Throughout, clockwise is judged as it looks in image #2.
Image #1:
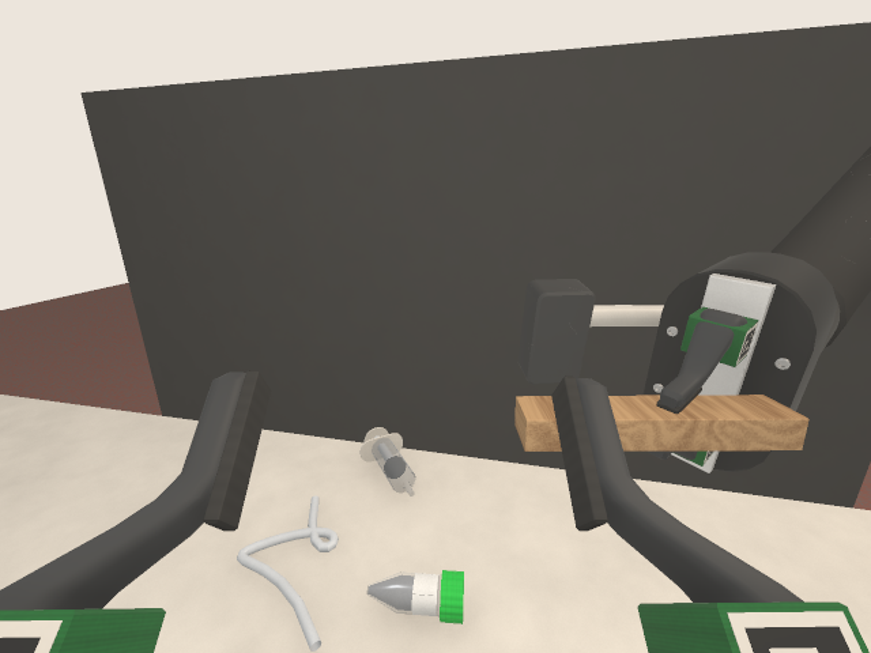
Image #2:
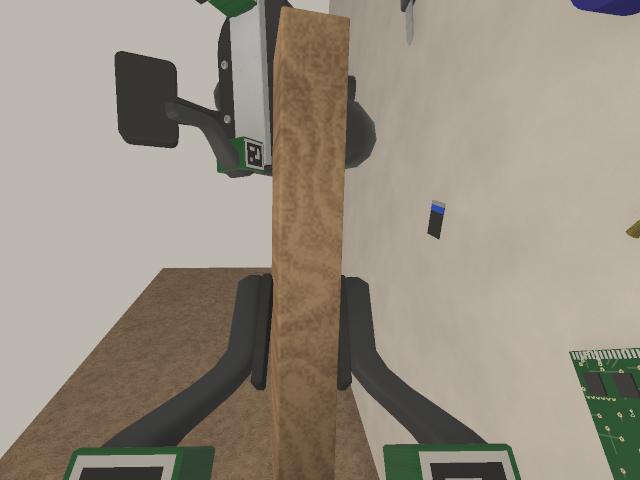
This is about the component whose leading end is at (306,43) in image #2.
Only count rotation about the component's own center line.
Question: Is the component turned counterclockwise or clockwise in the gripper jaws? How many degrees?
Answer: 10° clockwise

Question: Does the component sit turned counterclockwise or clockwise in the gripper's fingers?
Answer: Clockwise
